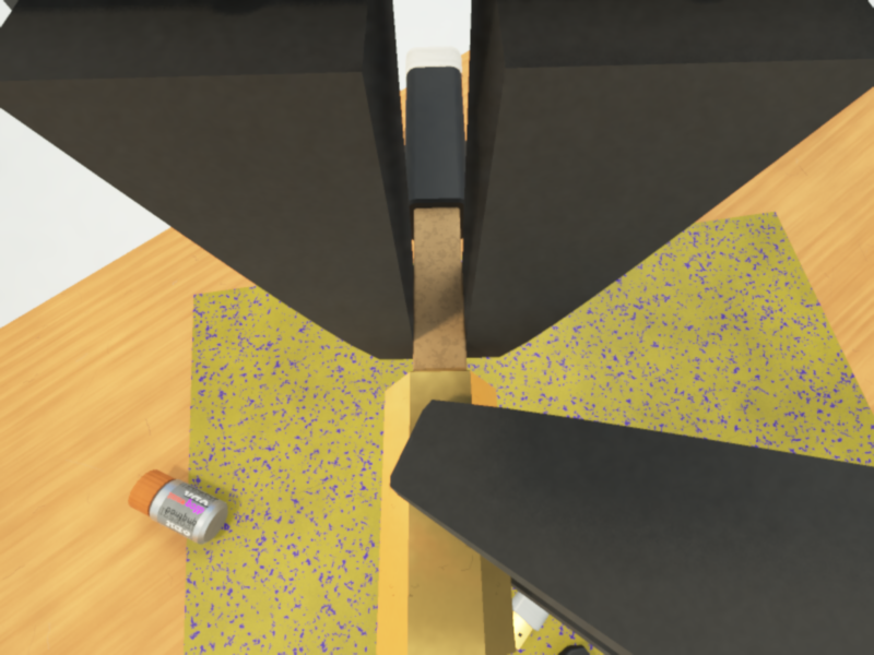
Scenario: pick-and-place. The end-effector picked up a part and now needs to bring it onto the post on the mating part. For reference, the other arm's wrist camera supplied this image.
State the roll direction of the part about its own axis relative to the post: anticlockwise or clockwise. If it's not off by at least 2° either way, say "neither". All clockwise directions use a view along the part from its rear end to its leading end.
neither
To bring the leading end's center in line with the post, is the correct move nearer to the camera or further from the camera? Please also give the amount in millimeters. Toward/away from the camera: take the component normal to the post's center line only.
0 mm
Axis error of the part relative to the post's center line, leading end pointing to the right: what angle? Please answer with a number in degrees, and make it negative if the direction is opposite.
0
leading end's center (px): (440, 388)
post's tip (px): (440, 378)
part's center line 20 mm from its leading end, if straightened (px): (443, 504)
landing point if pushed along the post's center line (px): (440, 378)
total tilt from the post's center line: 0°
